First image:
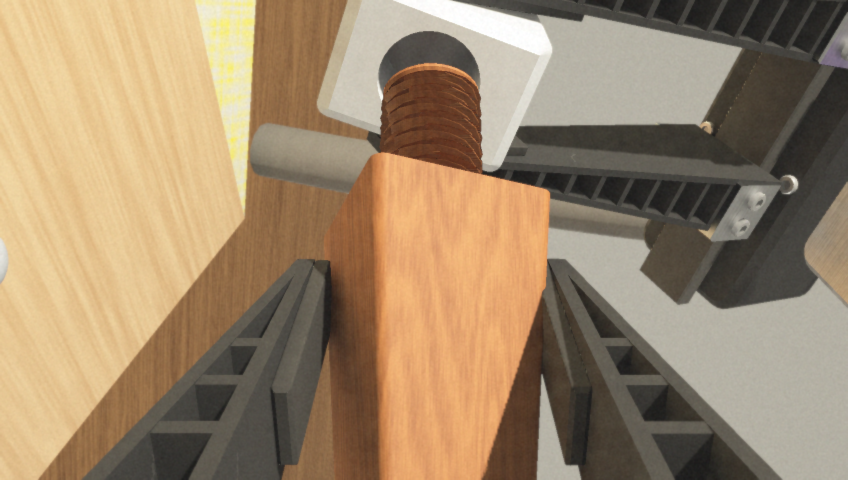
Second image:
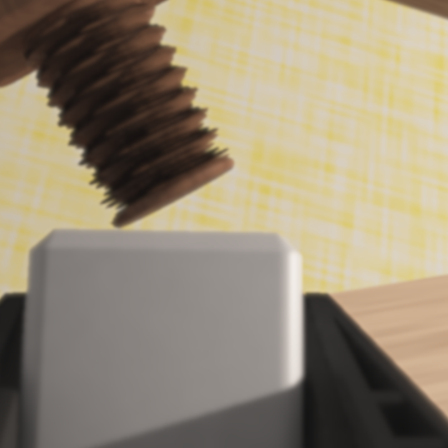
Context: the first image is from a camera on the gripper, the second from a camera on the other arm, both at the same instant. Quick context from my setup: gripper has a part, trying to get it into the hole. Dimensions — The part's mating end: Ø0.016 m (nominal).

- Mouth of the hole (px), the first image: (428, 82)
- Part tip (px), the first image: (431, 94)
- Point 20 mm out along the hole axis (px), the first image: (426, 126)
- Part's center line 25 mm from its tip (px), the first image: (431, 230)
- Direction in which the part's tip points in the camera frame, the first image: [0.00, -0.88, 0.48]
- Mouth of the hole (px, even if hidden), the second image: (169, 261)
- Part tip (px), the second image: (175, 198)
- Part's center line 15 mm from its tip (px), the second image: (113, 79)
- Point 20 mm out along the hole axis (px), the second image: (174, 90)
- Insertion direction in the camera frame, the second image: [-0.03, 0.98, -0.19]
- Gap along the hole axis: 7.2 mm
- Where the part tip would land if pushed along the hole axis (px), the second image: (174, 260)
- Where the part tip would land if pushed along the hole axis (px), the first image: (431, 80)
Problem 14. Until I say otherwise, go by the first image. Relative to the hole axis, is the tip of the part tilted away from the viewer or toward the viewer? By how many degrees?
31° toward
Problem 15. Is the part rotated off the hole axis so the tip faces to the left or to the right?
Left
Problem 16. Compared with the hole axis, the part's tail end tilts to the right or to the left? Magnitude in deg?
2° right
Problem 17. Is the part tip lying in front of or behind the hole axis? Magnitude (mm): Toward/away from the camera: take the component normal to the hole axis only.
0.4 mm in front
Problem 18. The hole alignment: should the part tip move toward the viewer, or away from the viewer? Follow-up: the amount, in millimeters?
0.4 mm away
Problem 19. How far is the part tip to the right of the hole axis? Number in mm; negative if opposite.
+0.5
